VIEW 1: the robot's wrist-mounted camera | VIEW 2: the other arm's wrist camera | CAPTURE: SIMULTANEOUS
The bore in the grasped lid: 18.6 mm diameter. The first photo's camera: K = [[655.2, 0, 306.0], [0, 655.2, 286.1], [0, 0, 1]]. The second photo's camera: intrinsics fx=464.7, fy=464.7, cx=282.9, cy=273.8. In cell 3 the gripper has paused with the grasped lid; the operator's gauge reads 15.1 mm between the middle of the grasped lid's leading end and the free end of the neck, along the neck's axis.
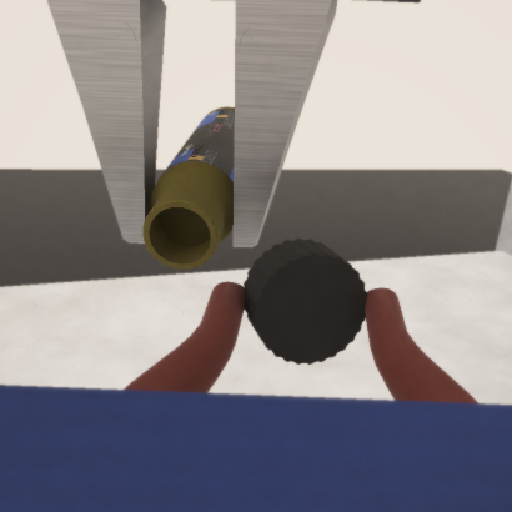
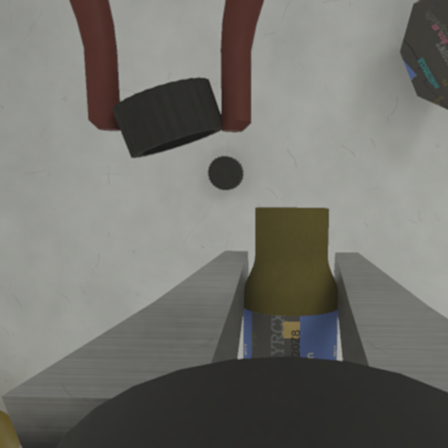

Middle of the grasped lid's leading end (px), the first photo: [296, 291]
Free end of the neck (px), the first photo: [179, 236]
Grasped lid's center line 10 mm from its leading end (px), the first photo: [311, 308]
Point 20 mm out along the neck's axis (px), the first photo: [161, 273]
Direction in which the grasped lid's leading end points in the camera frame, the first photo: [-0.31, -0.33, 0.89]
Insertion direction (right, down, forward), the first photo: [0.02, -0.44, 0.90]
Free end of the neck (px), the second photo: [292, 207]
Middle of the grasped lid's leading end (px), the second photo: [178, 142]
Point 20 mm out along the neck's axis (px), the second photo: [293, 118]
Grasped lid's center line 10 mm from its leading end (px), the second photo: [163, 100]
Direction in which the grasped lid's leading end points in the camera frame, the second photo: [0.31, 0.92, 0.23]
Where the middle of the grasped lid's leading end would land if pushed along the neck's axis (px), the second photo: [180, 206]
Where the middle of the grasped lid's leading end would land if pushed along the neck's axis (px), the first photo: [298, 262]
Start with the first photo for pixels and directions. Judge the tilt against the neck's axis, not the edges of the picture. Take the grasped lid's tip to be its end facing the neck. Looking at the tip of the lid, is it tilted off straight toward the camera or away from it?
Away
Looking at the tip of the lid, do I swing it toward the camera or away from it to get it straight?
Toward
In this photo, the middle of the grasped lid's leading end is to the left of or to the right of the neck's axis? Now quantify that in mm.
28 mm right
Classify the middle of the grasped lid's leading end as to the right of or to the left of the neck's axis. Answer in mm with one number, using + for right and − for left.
28
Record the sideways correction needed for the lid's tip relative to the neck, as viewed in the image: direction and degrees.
Right, 16.4°
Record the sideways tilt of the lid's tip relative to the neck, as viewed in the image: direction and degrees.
Left, 16.4°
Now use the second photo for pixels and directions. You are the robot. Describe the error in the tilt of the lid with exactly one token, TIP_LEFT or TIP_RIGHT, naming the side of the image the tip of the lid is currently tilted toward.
TIP_RIGHT
